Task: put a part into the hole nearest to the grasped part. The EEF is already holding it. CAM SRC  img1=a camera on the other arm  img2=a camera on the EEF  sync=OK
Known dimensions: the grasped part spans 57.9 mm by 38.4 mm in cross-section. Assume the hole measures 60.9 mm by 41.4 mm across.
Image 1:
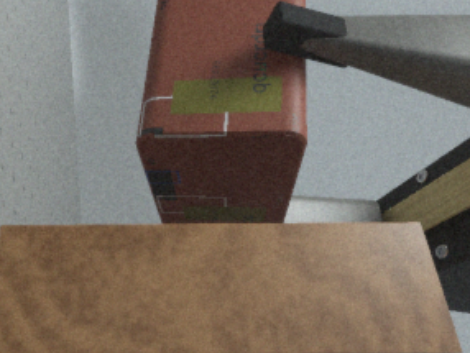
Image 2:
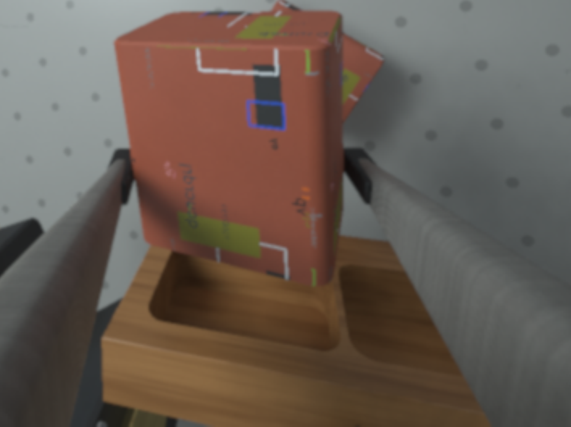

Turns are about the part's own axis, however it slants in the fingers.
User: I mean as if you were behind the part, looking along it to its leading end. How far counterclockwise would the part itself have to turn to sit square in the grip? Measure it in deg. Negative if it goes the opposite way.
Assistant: 24

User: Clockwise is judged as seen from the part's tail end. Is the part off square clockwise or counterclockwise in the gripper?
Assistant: clockwise

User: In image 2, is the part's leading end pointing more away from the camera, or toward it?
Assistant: away

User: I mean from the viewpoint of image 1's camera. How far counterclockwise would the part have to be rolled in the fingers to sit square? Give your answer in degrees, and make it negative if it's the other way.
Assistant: -24

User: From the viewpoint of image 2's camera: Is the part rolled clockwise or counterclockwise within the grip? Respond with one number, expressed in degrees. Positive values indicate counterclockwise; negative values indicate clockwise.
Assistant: -24
